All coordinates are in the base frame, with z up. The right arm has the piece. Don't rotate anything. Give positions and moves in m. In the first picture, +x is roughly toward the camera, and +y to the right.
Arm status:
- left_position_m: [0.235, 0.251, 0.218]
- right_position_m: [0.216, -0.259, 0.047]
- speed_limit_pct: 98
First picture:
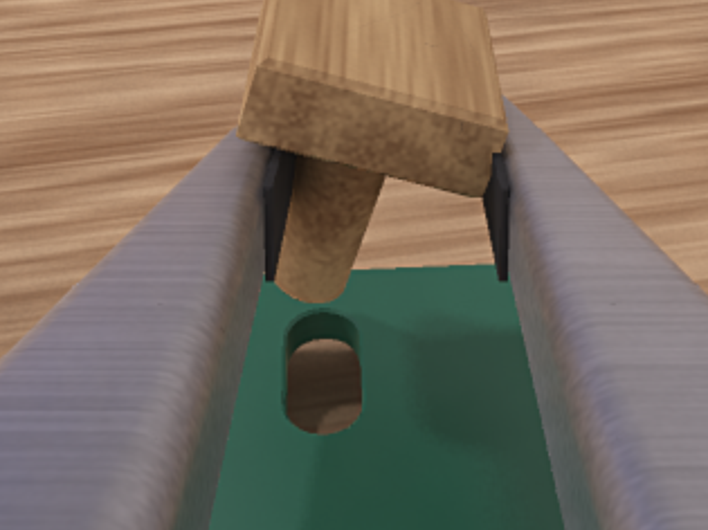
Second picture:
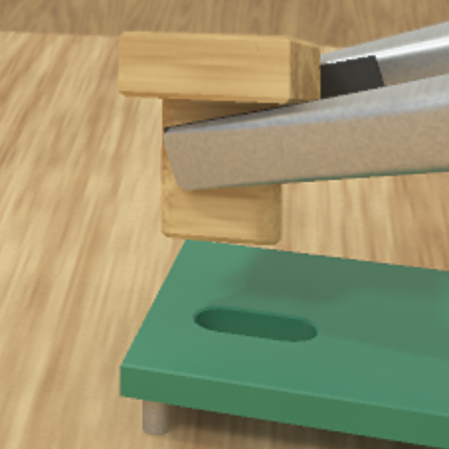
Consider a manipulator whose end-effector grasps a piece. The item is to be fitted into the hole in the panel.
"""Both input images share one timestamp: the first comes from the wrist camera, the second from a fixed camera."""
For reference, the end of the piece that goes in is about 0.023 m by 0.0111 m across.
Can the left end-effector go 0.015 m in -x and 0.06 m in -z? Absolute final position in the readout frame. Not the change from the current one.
[0.220, 0.251, 0.158]
